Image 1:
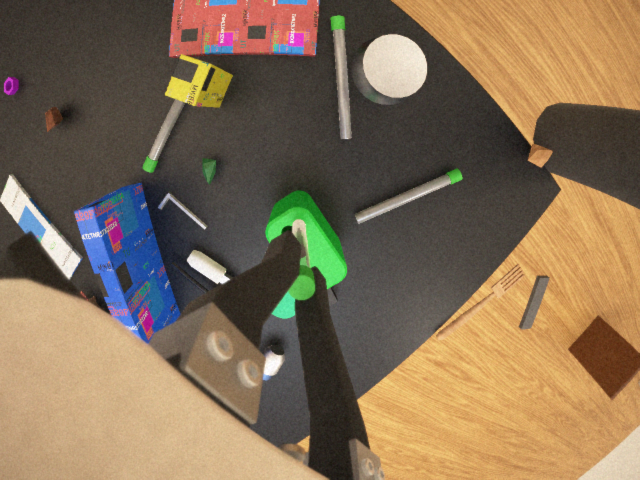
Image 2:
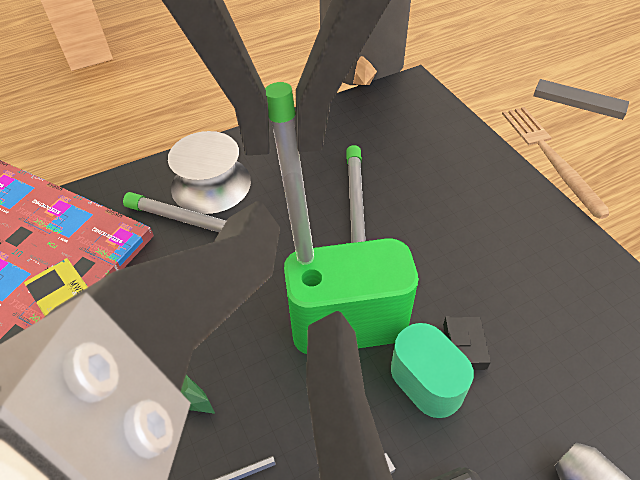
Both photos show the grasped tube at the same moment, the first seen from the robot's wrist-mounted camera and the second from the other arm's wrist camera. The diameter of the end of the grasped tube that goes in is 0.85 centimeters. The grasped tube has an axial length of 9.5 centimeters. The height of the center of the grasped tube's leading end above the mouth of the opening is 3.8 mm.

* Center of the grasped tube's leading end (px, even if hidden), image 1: (298, 225)
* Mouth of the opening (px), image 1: (288, 232)
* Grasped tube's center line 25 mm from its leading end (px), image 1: (299, 236)
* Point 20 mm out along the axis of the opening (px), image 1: (287, 244)
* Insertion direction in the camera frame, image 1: [-0.03, -0.36, 0.93]
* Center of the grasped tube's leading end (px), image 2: (305, 258)
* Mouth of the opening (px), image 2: (311, 277)
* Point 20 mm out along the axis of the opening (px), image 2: (310, 252)
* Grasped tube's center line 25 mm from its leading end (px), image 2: (300, 223)
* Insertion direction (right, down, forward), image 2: [0.02, 0.62, 0.78]
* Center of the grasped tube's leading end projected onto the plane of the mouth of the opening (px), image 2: (306, 263)
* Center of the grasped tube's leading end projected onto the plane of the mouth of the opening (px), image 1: (299, 223)
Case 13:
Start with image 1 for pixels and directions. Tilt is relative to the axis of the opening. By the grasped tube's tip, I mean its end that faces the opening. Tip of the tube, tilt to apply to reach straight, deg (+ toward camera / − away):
5.0°
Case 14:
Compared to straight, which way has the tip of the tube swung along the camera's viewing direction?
Away from the camera
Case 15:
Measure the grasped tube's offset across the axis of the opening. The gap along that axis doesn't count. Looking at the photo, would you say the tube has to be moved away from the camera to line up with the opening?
Yes
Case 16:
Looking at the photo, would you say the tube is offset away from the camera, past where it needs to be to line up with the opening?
No
